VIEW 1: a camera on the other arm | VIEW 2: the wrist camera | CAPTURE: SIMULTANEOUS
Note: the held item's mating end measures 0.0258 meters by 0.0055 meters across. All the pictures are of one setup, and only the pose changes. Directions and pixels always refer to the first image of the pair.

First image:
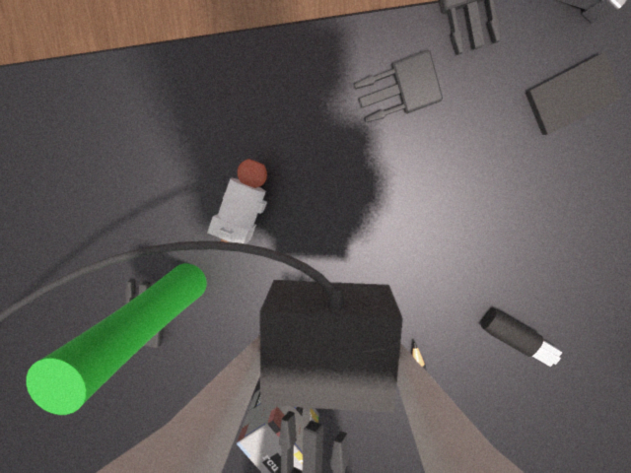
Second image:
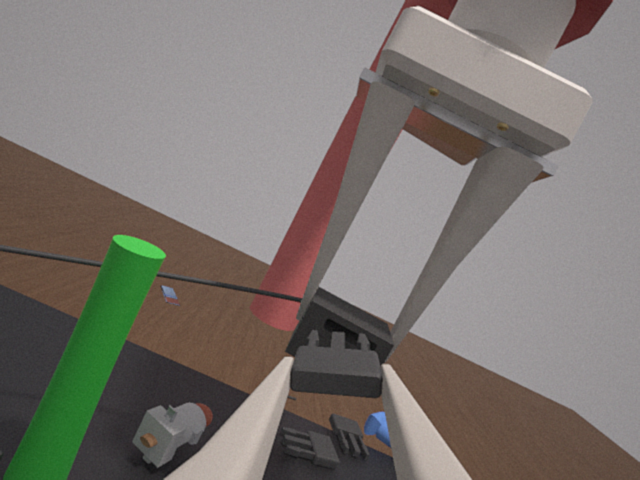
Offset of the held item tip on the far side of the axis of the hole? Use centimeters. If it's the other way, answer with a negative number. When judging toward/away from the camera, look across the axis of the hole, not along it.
-0.06

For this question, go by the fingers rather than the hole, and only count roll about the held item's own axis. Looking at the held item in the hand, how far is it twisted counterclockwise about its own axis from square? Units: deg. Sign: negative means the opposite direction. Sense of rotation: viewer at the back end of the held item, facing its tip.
0

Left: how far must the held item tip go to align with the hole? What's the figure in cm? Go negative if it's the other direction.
-0.60
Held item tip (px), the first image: (313, 426)
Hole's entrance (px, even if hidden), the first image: (332, 396)
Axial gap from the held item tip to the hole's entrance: 1.19 cm

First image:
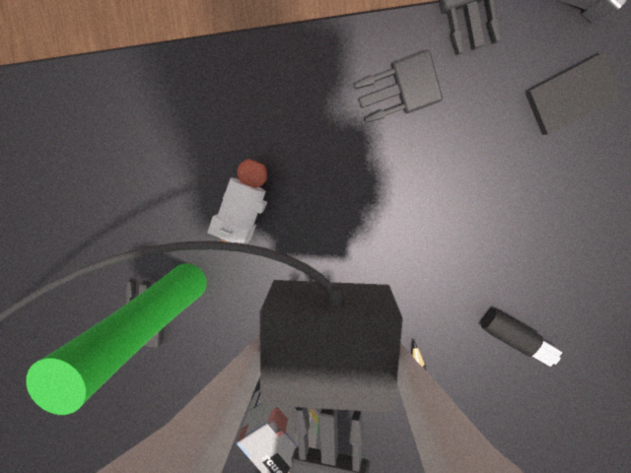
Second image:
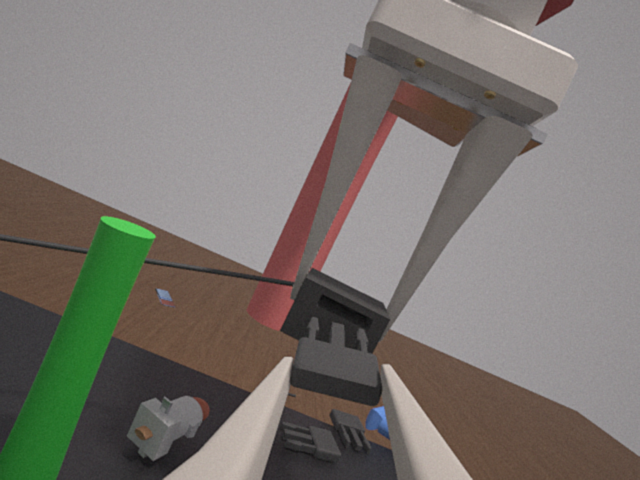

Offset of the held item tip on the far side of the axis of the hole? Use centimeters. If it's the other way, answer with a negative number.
0.58

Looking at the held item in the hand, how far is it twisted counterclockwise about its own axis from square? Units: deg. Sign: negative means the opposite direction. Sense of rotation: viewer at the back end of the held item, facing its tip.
-11

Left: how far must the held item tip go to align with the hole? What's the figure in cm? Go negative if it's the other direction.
-0.12
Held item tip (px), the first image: (328, 409)
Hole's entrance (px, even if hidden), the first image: (332, 396)
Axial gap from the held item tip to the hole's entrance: 0.99 cm

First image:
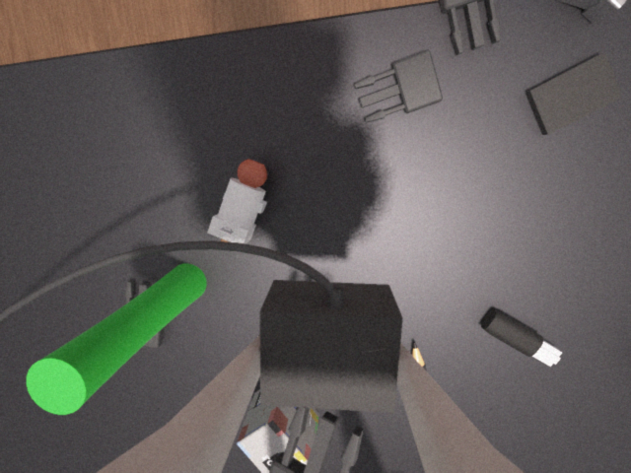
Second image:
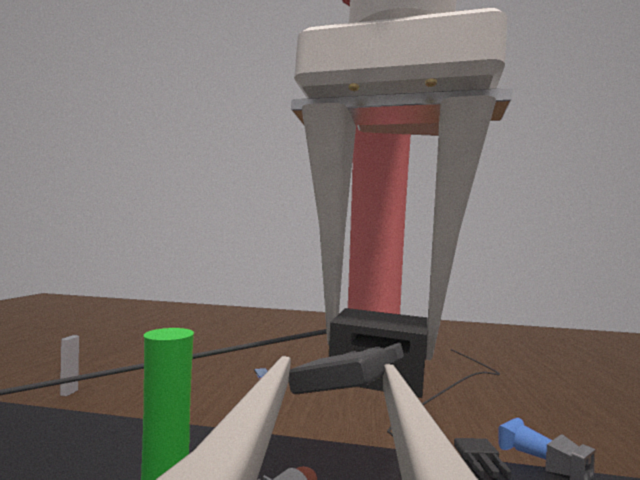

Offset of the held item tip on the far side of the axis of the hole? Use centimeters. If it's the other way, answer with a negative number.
0.19

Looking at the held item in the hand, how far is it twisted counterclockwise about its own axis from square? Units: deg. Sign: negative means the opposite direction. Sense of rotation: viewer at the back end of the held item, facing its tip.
18

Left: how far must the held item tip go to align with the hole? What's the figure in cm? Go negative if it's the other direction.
-0.02
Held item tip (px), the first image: (330, 416)
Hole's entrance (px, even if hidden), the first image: (332, 396)
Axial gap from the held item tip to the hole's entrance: 0.98 cm

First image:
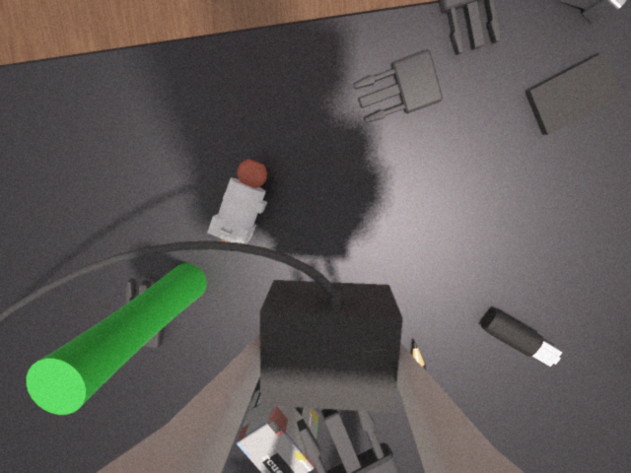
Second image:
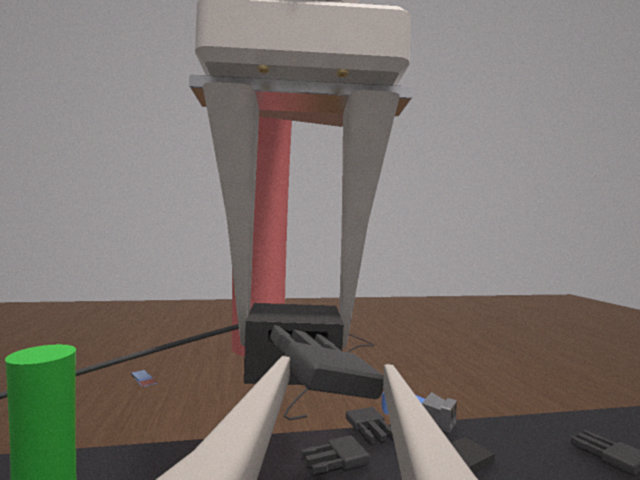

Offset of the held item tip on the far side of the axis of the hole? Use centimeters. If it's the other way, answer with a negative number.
-0.19

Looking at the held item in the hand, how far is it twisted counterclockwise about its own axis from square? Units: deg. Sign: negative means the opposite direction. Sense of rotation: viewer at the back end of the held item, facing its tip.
-17

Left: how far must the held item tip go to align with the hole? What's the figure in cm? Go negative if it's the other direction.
-0.07
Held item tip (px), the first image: (329, 411)
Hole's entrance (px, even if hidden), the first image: (332, 396)
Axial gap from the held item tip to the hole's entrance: 0.46 cm

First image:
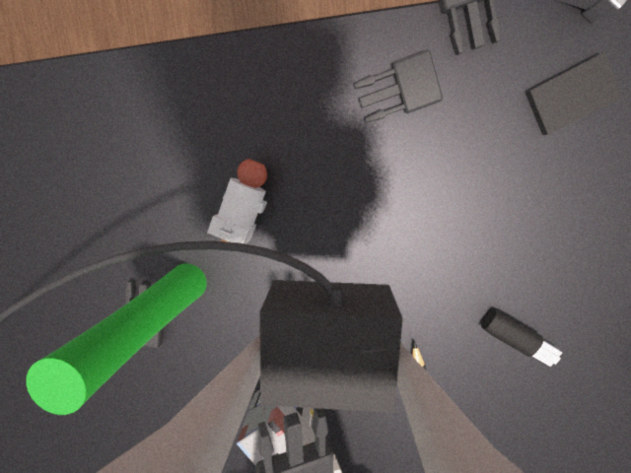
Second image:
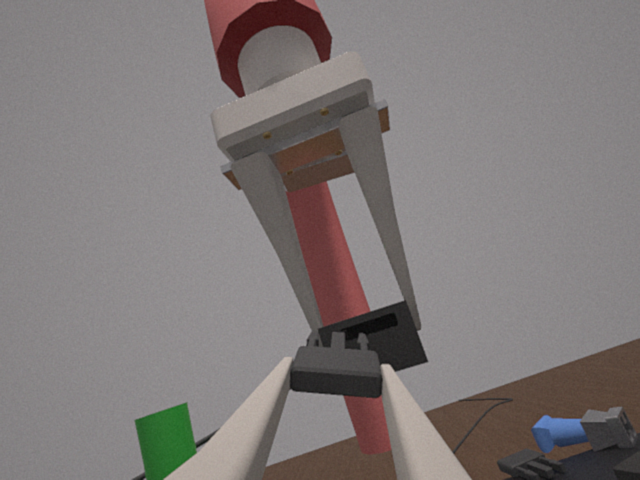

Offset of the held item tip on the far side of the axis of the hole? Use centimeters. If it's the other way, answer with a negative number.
0.09

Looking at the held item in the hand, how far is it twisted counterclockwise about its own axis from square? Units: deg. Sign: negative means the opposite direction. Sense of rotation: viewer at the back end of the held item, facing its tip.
0

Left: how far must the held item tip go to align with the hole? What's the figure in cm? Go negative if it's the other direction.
-1.36
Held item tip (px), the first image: (292, 419)
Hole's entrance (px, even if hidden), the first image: (332, 396)
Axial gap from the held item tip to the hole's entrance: 1.08 cm

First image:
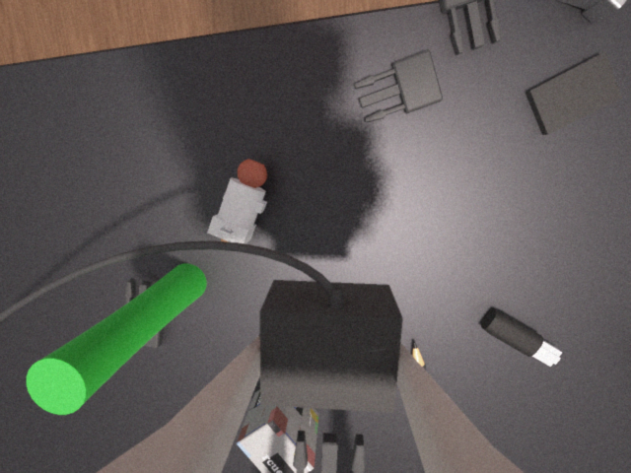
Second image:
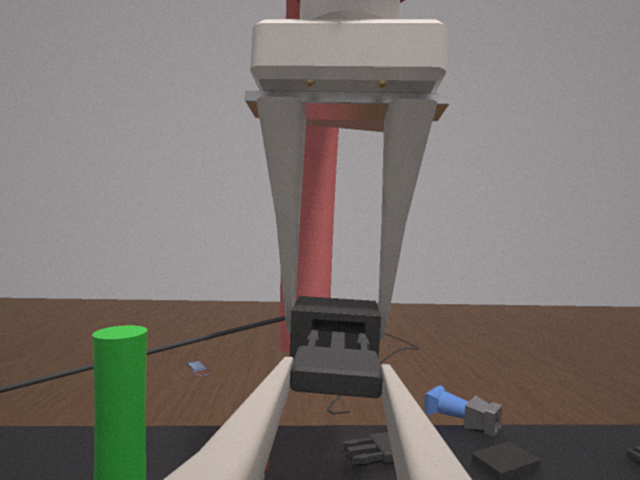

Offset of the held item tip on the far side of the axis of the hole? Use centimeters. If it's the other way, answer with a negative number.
0.00

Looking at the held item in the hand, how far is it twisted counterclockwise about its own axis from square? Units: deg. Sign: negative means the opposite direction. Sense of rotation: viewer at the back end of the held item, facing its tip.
0

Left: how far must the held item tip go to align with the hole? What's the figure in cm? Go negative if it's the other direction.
0.00
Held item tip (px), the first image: (330, 437)
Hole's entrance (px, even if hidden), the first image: (332, 396)
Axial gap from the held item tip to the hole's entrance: 1.68 cm
